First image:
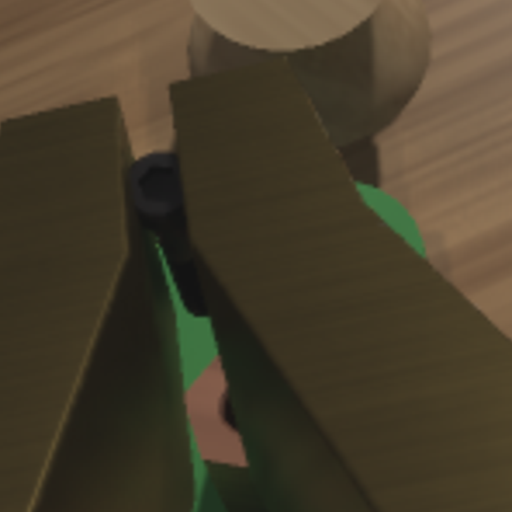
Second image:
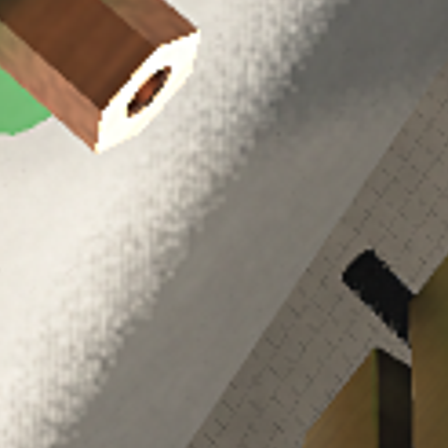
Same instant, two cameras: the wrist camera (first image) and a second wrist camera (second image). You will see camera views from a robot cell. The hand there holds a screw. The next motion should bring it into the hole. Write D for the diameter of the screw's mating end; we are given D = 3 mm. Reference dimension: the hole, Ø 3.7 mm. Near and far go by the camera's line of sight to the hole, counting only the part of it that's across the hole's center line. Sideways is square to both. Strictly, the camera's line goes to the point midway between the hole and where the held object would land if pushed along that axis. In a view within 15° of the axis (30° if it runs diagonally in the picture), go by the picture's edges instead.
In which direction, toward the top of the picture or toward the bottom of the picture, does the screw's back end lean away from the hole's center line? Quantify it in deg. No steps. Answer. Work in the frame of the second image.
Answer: 4° down
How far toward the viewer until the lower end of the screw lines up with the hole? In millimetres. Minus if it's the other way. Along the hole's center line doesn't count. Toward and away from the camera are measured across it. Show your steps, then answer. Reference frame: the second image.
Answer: The second image: tip at (356, 264), hole at (148, 91)
The first image: tip at (202, 298), hole at (244, 407)
Let g be the gap along the axis, d the offset away from the second image's camera, and s the offset downward in the second image
s ≈ -0.5 mm
In the second image it looks 17.3 mm out along the axis: 0.95 g + 0.3 d = 17.3
In the first image it looks 7.9 mm out along the axis: 0.39 g + 0.75 d - 0.54 s = 7.9
Solving: g = 17.9 mm, d = 0.8 mm
Answer: 0.8
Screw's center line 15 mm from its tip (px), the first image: (172, 220)
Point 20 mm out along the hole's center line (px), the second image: (374, 291)
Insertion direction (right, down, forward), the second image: [-0.75, -0.60, 0.26]
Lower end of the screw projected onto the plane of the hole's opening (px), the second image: (157, 88)
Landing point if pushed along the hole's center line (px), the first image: (240, 394)
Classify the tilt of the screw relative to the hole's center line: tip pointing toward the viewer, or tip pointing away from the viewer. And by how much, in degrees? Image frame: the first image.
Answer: 6° away
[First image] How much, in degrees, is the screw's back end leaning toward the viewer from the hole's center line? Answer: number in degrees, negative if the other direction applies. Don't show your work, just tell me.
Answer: 6
